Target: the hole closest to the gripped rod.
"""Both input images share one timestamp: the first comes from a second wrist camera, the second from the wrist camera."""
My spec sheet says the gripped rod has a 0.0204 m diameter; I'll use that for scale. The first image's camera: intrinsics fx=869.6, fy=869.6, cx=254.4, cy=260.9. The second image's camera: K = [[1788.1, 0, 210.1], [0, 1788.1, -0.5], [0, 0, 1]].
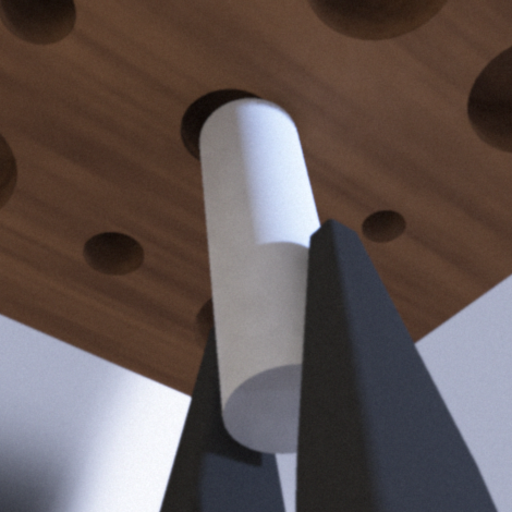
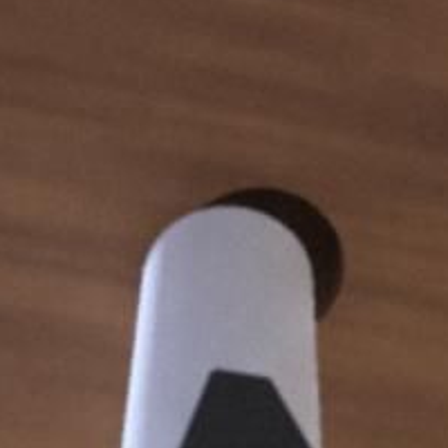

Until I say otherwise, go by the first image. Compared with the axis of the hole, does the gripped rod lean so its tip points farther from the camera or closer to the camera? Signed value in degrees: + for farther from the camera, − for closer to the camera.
3.8
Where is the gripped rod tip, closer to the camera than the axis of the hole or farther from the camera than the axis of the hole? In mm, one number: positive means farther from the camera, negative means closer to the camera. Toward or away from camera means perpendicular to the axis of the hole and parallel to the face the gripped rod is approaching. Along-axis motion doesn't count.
1.0
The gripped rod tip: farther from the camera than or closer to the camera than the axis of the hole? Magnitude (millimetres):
Farther, 1.0 mm
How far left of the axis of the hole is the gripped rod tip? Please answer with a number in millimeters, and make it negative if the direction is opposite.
-3.8
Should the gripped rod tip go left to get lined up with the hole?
Yes
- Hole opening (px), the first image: [229, 130]
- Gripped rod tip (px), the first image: [248, 141]
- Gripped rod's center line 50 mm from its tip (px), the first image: [275, 307]
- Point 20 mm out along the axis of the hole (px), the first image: [231, 192]
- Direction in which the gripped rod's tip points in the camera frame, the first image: [-0.09, -0.65, 0.75]
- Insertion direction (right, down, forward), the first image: [-0.03, -0.70, 0.71]
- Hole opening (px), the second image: [259, 266]
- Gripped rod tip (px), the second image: [227, 281]
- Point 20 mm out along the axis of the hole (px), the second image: [264, 342]
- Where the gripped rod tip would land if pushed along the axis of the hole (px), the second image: [227, 273]
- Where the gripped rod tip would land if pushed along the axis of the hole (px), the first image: [248, 134]
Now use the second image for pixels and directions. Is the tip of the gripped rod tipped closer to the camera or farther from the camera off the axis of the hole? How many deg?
Closer, 5.0 deg
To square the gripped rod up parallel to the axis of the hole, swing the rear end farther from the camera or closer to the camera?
Closer
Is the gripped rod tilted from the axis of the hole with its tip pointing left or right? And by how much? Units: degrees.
Right, 1.7 deg
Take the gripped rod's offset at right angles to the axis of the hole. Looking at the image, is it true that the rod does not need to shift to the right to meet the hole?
No
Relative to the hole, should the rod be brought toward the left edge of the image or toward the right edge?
It should be brought toward the right edge.
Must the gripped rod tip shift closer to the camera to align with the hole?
Yes
